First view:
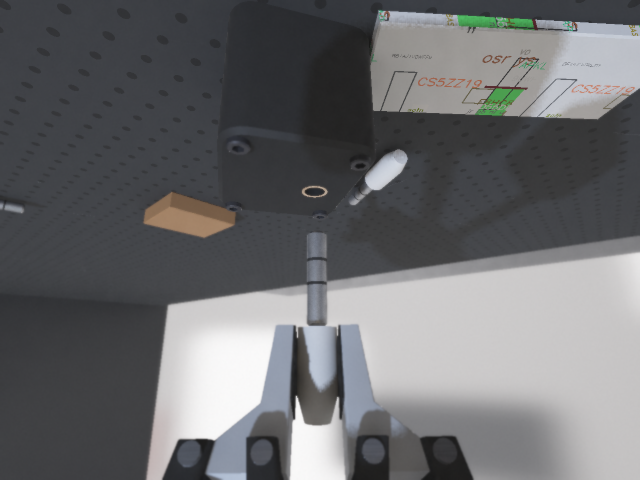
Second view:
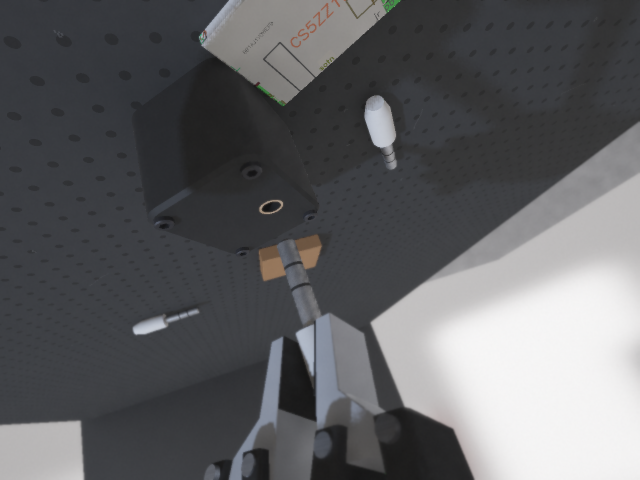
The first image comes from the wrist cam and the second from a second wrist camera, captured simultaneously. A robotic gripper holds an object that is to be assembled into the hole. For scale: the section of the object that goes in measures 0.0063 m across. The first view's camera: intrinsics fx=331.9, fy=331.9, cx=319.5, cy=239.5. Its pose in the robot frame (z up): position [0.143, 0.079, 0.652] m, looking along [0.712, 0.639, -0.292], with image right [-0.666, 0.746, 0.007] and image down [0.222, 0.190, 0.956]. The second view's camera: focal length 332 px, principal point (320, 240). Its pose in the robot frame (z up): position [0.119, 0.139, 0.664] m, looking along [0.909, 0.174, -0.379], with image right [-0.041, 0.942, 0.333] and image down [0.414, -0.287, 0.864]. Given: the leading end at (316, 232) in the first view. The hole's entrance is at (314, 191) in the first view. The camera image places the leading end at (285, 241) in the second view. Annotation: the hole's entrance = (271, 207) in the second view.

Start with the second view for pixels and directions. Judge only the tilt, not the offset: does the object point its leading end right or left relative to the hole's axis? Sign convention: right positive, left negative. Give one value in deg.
0

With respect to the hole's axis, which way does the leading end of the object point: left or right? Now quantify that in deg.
0°
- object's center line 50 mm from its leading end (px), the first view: (317, 399)
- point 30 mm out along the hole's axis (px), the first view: (314, 279)
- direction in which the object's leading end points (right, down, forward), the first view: [-0.01, -0.96, 0.29]
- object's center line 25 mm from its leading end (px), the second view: (309, 311)
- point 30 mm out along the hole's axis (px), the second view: (297, 284)
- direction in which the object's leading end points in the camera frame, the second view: [-0.34, -0.86, 0.37]
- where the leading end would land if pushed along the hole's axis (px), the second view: (273, 206)
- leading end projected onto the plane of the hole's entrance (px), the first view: (316, 192)
